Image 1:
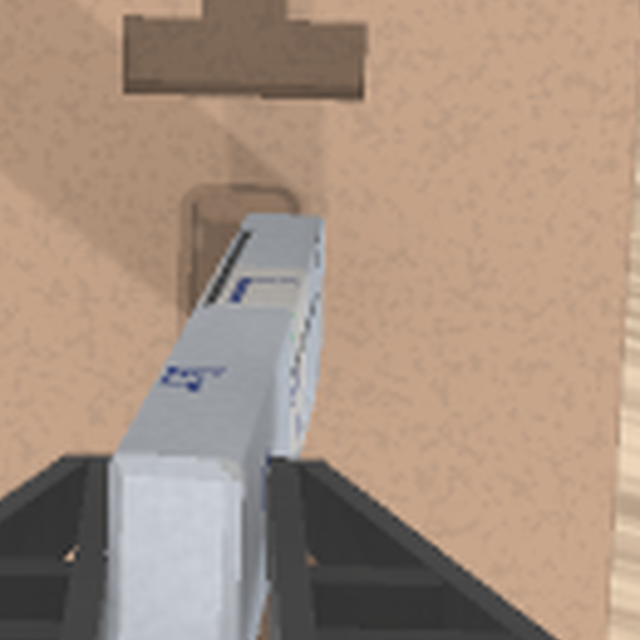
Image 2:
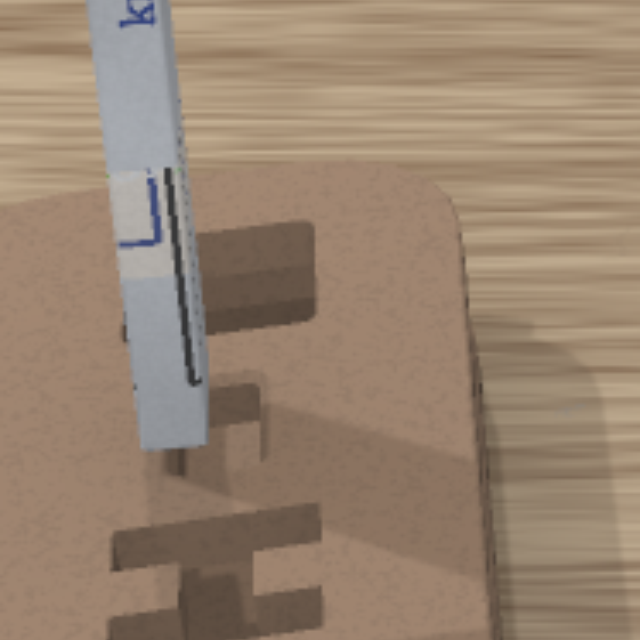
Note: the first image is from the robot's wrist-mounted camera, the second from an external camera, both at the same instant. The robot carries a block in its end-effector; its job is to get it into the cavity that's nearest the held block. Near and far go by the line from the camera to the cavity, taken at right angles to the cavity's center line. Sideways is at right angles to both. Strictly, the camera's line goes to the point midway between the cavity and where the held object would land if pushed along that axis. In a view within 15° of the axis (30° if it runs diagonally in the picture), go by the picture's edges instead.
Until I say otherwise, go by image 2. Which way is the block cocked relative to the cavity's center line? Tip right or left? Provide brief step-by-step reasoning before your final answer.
Tip at [176, 409]
50 mm back along its center line: [136, 64]
If it were straight, that would be at [108, 46]
The difference has a component of 24.1 px right
At about 9.54 px/mm, that's 24.1 / 9.54 = 2.5 mm
Its back end leans asin(2.5 / 50) = 3° that way, so its tip points left
Answer: left
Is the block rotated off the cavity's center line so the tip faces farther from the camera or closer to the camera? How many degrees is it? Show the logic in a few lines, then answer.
Tip at [176, 409]
50 mm back along its center line: [136, 64]
If it were straight, that would be at [108, 46]
The difference has a component of 21.0 px closer to the camera
At about 4.55 px/mm, that's 21.0 / 4.55 = 4.6 mm
Its back end leans asin(4.6 / 50) = 5° that way, so its tip points farther from the camera
Answer: farther, 5°
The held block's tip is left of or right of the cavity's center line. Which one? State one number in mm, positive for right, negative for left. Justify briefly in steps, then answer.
Tip at [176, 409], cavity at [218, 422]
Gap along the axis ≈ 2.5 mm
Pushed straight in, it lands at [179, 427]
Its miss has a component of 39.2 px left
Scale that way ≈ 8.97 px/mm
Offset = 39.2 / 8.97 = 4.4 mm
Answer: -4.4
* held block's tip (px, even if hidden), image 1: [283, 294]
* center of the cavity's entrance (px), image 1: [238, 284]
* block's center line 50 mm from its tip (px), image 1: [228, 442]
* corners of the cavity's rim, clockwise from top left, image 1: [191, 194], [289, 197], [284, 374], [188, 370]
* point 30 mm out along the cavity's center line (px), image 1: [223, 391]
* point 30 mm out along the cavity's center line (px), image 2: [180, 210]
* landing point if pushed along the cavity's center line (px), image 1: [284, 286]
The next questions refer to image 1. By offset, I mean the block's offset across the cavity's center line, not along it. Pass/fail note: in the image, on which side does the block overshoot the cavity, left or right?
Right
